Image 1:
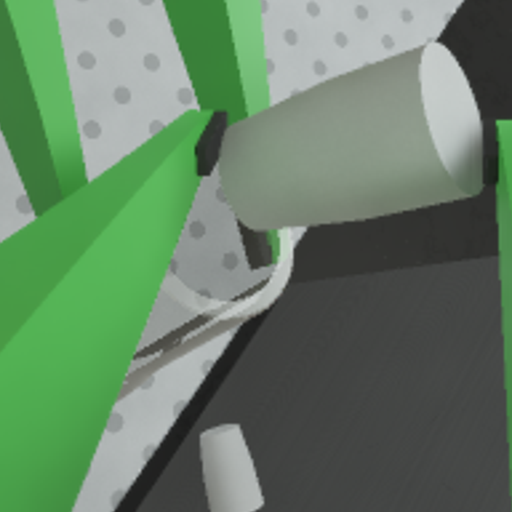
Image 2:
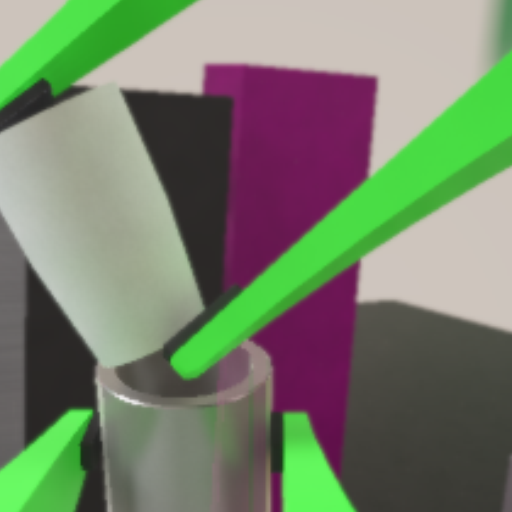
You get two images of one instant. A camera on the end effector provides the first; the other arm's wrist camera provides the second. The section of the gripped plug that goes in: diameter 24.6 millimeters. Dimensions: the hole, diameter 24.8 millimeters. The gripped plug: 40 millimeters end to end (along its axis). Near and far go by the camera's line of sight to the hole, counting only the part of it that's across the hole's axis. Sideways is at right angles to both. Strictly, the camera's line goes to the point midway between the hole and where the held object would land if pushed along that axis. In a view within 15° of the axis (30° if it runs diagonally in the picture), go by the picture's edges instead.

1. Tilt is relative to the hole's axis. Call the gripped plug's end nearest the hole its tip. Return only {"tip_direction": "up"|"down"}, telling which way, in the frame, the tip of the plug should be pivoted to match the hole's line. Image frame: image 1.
{"tip_direction": "down"}
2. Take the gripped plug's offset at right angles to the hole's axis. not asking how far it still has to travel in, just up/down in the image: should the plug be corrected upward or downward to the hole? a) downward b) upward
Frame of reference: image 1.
a
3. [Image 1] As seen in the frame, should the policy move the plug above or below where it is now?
Below
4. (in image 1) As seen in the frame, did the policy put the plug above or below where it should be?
Above
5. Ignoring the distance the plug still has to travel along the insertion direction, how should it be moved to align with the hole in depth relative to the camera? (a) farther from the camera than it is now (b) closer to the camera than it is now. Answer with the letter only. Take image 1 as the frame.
b
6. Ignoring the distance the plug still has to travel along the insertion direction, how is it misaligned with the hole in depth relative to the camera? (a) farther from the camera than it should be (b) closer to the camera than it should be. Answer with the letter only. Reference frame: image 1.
a
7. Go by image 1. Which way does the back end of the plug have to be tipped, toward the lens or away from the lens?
Toward the lens
